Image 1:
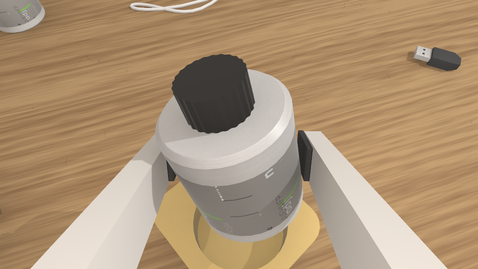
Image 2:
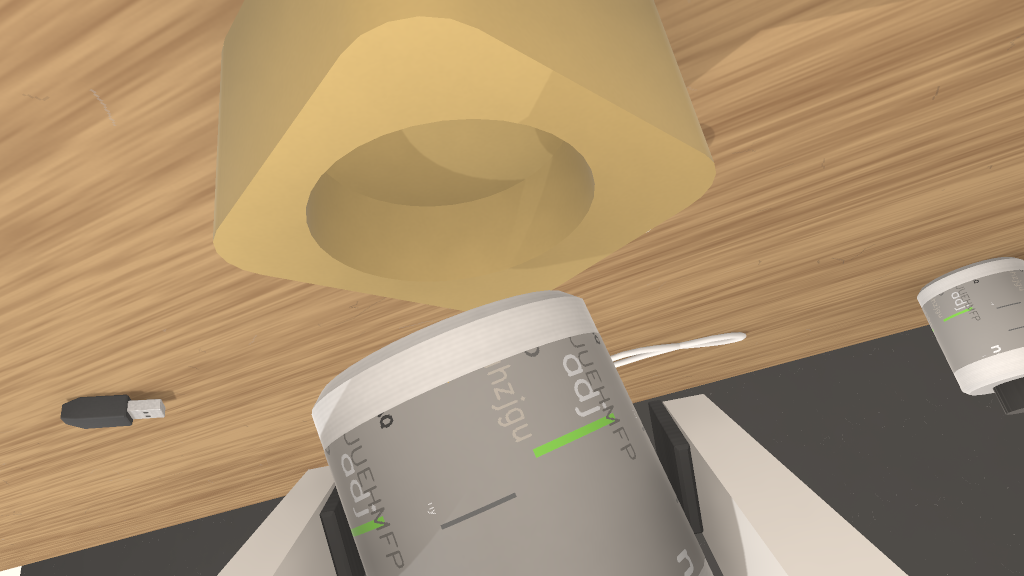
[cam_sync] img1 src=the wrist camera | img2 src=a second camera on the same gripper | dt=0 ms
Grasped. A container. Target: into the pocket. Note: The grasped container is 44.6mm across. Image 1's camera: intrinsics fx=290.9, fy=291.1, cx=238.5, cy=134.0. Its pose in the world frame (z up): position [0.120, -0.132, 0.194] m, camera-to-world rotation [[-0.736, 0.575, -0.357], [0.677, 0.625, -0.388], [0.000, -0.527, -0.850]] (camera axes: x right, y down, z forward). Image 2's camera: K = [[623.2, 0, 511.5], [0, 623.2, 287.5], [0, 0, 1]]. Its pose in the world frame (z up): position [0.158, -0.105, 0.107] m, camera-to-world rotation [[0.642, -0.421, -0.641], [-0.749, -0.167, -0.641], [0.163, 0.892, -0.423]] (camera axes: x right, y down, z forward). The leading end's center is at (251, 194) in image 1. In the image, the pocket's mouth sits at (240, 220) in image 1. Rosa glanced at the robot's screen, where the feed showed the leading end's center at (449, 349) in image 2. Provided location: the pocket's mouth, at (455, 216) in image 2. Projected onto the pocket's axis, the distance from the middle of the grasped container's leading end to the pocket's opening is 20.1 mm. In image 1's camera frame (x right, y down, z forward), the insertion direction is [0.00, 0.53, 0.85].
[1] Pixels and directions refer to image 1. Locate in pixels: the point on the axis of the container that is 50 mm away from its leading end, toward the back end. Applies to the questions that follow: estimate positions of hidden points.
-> (221, 110)
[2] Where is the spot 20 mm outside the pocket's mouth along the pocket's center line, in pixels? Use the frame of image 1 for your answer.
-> (240, 207)
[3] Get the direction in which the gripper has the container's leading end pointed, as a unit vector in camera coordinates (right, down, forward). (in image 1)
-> [0.22, 0.67, 0.71]
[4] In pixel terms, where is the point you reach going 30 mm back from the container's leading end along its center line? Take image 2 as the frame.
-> (525, 536)
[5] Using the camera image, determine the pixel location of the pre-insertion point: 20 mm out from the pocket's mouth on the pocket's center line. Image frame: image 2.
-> (471, 329)
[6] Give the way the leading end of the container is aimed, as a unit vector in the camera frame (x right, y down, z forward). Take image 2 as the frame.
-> [-0.40, -0.89, 0.23]
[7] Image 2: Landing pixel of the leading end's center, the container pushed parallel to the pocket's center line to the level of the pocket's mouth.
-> (435, 239)
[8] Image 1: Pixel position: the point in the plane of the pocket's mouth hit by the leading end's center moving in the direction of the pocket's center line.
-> (249, 208)
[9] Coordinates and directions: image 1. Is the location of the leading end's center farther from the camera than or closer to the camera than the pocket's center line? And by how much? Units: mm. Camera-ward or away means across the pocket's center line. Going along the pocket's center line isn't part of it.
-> Farther, 6.1 mm
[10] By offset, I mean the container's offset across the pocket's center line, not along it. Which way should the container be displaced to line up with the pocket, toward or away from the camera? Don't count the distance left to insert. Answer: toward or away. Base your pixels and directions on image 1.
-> toward
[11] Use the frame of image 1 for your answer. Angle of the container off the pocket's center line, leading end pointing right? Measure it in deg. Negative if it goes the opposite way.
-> +14
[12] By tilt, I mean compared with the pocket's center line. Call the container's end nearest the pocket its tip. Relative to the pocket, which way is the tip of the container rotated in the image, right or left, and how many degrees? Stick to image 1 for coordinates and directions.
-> Right, 14 degrees
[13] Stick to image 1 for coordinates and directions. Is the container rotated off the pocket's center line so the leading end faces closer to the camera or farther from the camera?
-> Closer
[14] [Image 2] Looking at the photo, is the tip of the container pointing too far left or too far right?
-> It's pointing too far left.
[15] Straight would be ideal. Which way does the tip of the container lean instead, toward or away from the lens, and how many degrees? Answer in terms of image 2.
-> Toward the lens, 10°
